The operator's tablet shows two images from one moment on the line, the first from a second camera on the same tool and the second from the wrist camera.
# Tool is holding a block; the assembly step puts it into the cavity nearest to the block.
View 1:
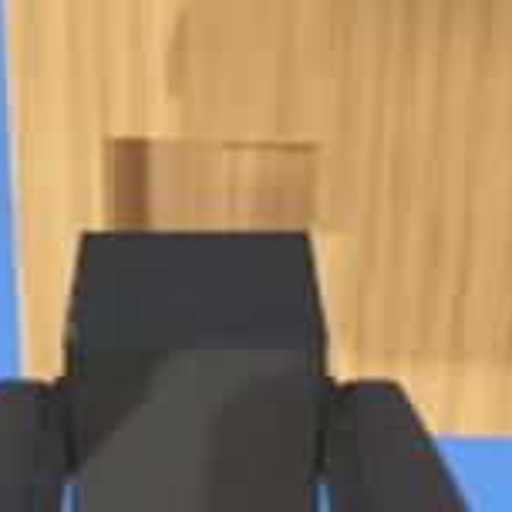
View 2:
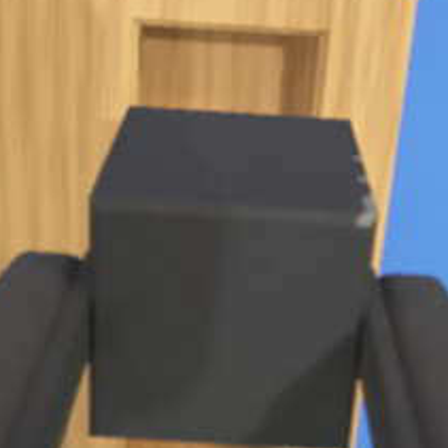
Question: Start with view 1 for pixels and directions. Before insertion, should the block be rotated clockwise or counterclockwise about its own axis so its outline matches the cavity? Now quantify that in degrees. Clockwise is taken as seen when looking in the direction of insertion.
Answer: Clockwise, 0.6°
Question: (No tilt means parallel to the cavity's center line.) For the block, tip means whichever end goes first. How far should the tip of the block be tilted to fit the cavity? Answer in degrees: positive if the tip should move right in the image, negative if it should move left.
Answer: +2.8°
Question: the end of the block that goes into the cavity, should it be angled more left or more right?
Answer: right
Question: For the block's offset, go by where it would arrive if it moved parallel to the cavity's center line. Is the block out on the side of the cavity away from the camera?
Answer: No
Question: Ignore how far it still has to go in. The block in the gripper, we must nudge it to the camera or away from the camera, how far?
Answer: Away from the camera, 1.0 mm.
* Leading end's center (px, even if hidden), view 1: [195, 331]
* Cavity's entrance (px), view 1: [212, 239]
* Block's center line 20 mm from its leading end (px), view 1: [195, 443]
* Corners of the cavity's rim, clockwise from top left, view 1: [111, 140], [316, 145], [306, 332], [114, 325]
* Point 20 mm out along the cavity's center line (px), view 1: [203, 320]
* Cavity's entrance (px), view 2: [224, 118]
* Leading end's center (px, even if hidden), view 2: [233, 210]
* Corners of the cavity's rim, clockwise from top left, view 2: [138, 26], [321, 37], [303, 204], [132, 195]
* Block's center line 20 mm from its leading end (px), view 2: [226, 319]
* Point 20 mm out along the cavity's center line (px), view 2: [227, 182]
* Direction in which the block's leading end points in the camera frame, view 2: [0.01, -0.35, 0.94]
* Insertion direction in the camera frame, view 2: [-0.04, -0.35, 0.93]
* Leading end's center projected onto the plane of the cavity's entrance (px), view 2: [228, 127]
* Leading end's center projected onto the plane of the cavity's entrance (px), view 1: [206, 229]
